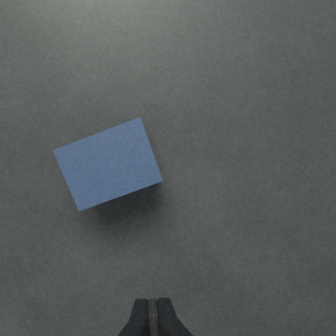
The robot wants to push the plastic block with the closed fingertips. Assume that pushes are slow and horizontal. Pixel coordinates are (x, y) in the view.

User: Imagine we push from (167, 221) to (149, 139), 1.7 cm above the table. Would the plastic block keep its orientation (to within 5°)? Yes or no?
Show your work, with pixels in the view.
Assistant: In the view, it goes mostly up.
The center of mass is at (111, 162).
The push's line passes right of the center of mass.
Pushing up, right of the center of mass, turns it counterclockwise.
Answer: No
